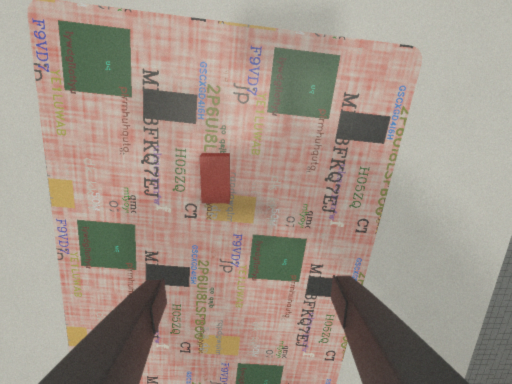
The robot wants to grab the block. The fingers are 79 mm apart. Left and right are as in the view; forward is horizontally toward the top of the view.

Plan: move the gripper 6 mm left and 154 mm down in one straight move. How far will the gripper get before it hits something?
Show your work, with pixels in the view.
Path of the gripper's tip: (249, 288) to (241, 187)
Height above the table: 129 mm to -26 mm
After 129 mm, a finger hits the table at (196, 190).
Answer: About 129 mm
